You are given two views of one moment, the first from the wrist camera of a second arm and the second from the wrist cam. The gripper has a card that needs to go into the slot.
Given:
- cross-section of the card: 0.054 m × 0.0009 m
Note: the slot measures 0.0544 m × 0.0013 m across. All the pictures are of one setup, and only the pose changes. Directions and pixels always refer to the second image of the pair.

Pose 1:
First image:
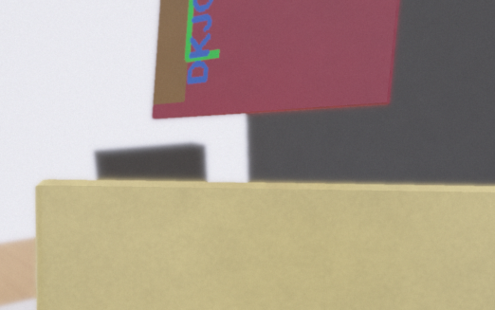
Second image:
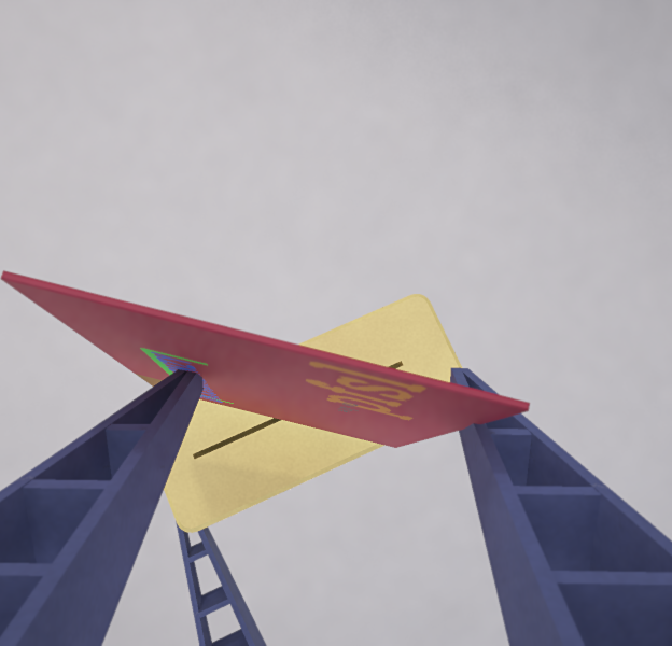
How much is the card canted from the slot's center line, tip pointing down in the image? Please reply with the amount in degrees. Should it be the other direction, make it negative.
1
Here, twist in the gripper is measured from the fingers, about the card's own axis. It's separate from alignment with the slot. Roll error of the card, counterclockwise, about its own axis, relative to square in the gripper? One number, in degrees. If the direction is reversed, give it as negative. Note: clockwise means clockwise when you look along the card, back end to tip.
-13
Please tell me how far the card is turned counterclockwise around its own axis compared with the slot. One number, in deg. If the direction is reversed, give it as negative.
-38
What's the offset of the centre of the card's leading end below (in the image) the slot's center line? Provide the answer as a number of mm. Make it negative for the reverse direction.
3
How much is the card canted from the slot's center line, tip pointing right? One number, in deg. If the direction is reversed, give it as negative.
-4
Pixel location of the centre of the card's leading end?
[277, 416]

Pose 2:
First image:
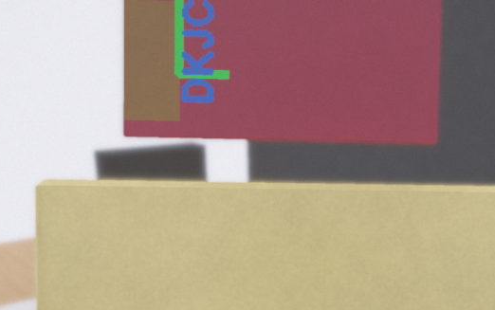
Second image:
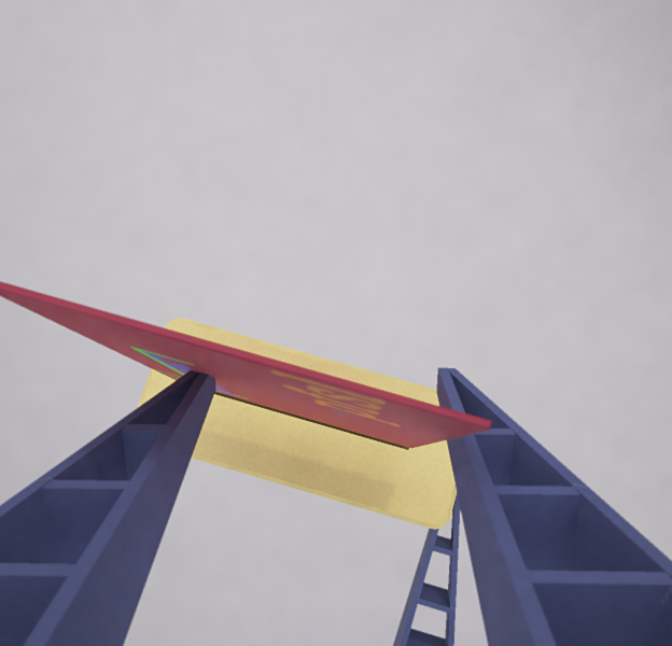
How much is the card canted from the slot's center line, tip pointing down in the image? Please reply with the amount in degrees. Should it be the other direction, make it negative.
0
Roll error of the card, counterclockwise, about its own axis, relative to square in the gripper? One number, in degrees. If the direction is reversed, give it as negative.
-15
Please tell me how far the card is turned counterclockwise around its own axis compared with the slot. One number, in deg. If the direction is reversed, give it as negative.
0
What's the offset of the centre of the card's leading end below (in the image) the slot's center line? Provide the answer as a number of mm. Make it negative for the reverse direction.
0
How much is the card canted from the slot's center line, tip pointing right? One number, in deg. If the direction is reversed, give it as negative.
0
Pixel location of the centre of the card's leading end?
[293, 412]

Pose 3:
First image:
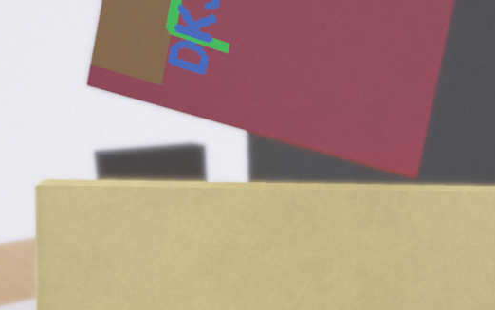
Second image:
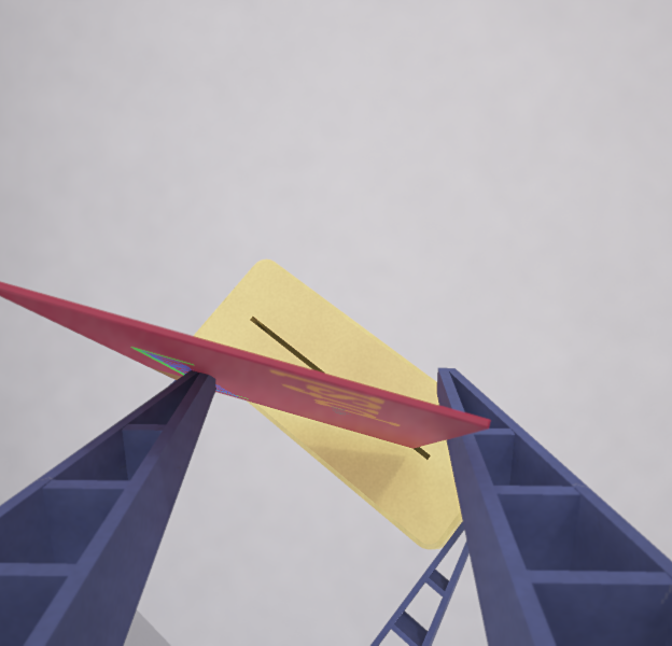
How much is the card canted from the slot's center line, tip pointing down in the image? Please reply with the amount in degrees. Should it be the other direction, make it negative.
-6
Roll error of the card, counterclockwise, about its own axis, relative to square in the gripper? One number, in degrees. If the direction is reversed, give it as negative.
-15
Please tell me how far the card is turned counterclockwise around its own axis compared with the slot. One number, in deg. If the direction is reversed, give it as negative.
23
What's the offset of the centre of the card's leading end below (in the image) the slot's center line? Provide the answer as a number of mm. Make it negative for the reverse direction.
8
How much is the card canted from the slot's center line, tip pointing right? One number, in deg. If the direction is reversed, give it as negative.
-9
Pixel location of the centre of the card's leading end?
[294, 412]

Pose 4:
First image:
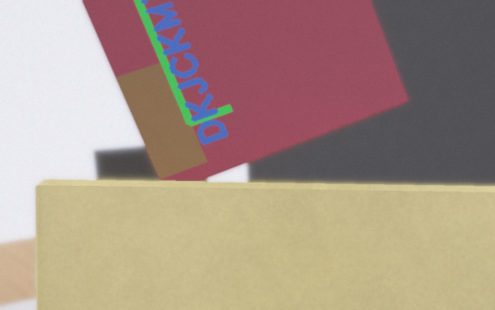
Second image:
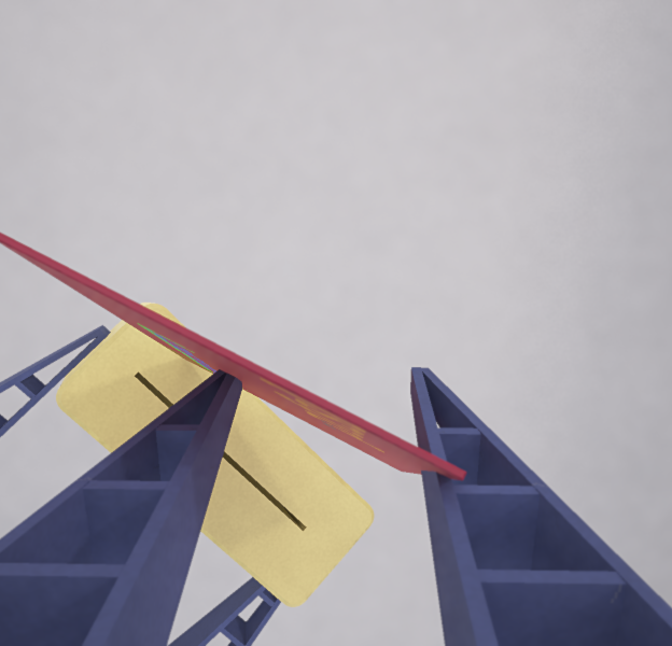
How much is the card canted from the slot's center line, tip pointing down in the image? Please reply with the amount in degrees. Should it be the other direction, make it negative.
14
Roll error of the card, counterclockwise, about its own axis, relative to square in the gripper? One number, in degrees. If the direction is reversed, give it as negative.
-26
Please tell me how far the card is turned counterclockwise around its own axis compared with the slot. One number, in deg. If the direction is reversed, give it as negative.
16
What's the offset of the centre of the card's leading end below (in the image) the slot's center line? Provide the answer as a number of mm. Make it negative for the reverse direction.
-11
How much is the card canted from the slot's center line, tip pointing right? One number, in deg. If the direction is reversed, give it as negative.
19
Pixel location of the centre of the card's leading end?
[291, 412]

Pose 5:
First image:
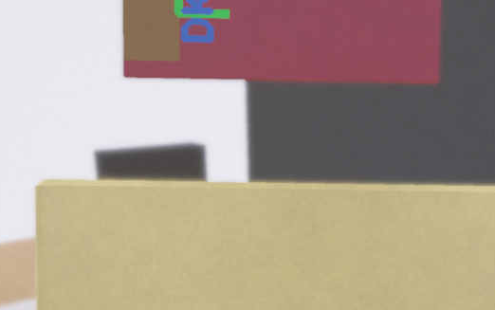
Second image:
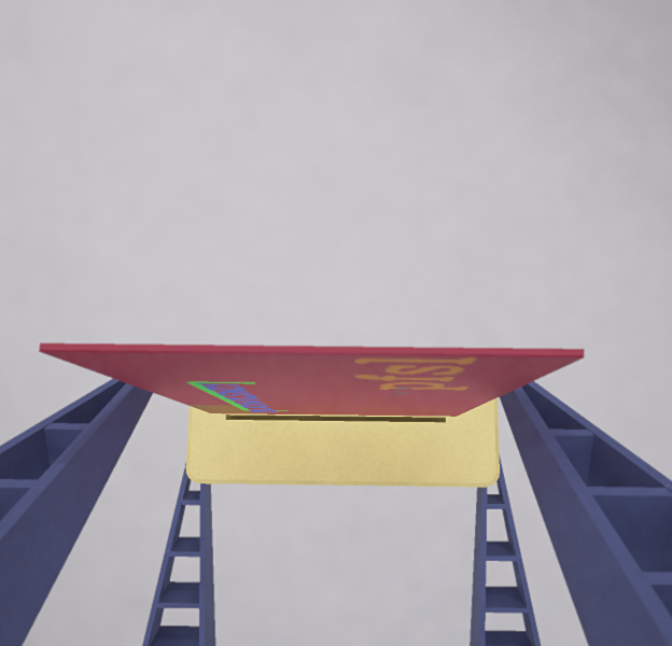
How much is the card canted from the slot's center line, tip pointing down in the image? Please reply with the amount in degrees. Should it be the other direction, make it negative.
0
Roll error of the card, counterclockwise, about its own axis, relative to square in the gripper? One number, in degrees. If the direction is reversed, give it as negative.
0
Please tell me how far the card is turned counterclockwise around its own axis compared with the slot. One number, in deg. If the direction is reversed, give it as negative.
0
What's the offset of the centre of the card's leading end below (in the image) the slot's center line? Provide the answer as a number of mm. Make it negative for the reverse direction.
0
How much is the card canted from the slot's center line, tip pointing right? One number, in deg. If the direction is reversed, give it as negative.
0
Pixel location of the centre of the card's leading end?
[333, 413]
